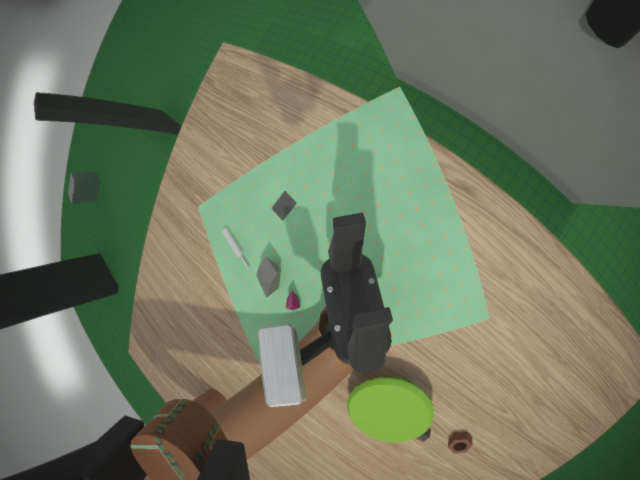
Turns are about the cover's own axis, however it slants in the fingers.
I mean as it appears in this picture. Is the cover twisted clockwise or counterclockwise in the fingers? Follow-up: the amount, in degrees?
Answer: 20° counterclockwise

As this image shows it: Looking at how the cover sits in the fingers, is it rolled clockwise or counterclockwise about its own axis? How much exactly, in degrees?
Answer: 20° counterclockwise
